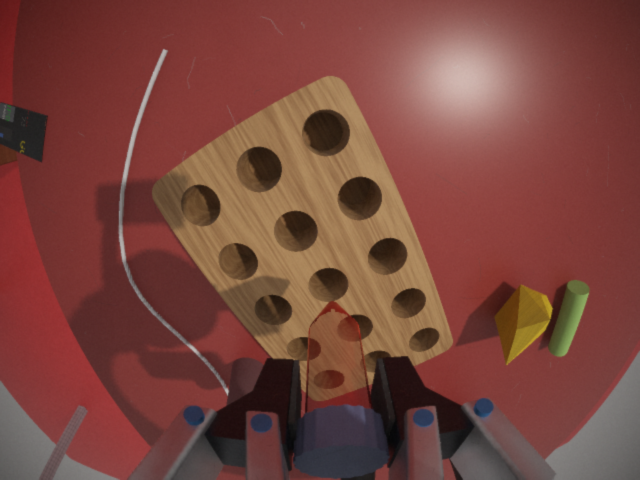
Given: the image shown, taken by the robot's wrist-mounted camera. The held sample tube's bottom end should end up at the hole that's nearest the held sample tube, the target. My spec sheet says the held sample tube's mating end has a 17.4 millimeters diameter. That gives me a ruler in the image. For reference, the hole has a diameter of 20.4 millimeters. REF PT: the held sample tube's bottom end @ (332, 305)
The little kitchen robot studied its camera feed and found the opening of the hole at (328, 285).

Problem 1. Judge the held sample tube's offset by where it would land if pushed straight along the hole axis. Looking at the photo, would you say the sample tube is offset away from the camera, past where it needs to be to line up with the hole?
No

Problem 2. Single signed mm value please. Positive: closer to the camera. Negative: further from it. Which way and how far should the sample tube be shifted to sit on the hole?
-11.3

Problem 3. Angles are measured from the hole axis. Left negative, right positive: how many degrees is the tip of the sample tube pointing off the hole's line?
2.0°

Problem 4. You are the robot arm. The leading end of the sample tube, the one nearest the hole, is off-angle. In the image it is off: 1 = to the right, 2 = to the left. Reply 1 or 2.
1

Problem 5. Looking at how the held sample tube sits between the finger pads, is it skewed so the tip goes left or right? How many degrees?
0.0°
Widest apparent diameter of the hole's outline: 40 px
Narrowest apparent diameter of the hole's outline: 34 px
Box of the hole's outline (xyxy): [308, 267, 348, 301]
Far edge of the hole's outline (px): (330, 301)
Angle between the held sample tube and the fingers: 0.0°
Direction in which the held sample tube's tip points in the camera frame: [0.00, -0.40, 0.92]
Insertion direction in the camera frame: [-0.03, -0.38, 0.92]

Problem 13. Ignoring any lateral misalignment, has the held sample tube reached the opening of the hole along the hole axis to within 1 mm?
No
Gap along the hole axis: 33.4 mm
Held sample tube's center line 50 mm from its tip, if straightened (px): (345, 416)
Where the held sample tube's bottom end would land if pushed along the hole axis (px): (327, 265)
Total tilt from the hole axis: 2.1°
